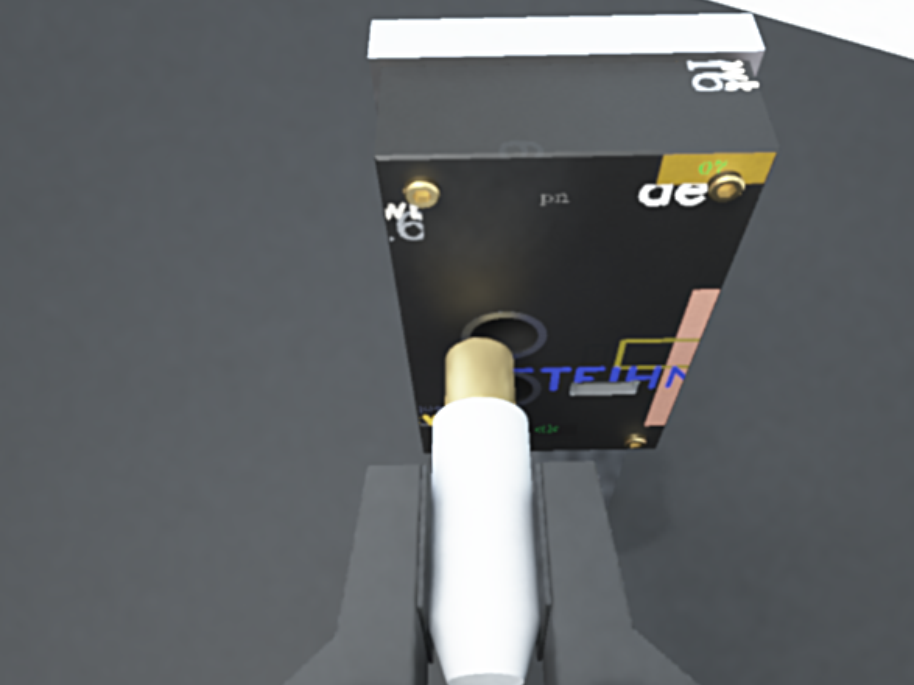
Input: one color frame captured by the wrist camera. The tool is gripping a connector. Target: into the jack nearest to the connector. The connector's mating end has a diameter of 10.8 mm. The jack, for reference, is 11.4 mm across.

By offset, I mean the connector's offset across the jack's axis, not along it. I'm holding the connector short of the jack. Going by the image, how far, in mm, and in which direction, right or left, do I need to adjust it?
4 mm, right
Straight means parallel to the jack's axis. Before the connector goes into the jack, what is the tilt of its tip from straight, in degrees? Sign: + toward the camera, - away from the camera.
-5.2°
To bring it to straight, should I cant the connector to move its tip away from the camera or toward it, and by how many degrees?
Tip toward the camera, 5.2°
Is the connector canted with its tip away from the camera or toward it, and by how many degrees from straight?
Tip away from the camera, 5.2°
